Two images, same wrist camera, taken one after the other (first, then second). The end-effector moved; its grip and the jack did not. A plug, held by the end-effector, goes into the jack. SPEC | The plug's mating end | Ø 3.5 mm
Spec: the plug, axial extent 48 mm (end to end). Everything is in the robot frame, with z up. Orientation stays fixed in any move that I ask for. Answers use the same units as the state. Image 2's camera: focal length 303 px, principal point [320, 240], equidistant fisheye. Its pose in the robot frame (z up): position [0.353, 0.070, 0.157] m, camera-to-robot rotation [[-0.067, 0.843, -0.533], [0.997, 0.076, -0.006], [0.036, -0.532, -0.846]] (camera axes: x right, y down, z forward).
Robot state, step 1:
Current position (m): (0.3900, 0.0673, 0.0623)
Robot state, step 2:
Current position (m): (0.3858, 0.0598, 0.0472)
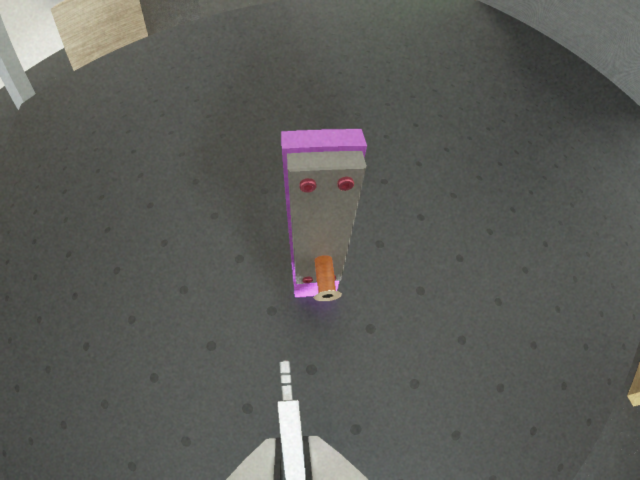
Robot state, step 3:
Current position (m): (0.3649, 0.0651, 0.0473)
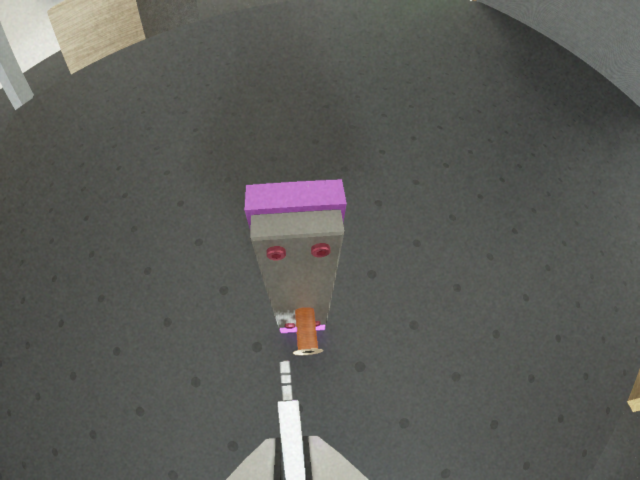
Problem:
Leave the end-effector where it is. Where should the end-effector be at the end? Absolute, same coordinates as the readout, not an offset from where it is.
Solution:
(0.3649, 0.0651, 0.0473)

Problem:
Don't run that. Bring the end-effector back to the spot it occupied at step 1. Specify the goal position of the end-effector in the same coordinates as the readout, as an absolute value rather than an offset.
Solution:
(0.3900, 0.0673, 0.0623)
